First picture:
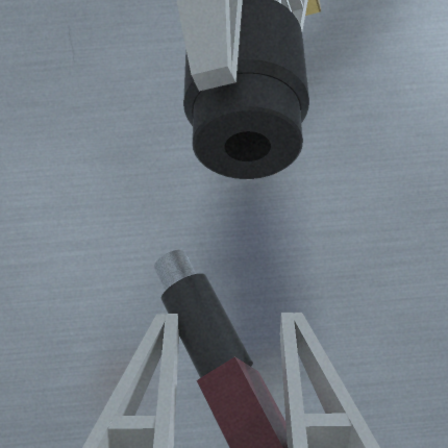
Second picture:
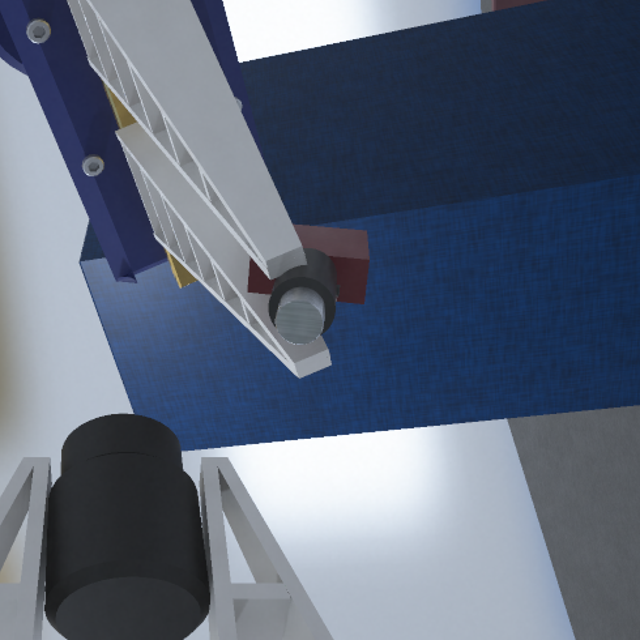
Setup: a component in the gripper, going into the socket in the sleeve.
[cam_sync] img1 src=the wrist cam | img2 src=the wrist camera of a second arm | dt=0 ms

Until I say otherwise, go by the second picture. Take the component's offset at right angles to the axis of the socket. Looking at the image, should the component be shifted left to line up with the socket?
Yes

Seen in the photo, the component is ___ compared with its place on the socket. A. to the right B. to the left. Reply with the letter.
A

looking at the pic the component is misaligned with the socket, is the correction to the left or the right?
to the left

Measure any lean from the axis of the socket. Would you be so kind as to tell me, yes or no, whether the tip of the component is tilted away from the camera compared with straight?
No

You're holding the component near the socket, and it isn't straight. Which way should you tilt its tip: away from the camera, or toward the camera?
away

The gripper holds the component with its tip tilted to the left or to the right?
The tip is tilted to the left.

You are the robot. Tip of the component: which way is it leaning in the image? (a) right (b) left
b

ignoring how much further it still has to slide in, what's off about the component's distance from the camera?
it's too close
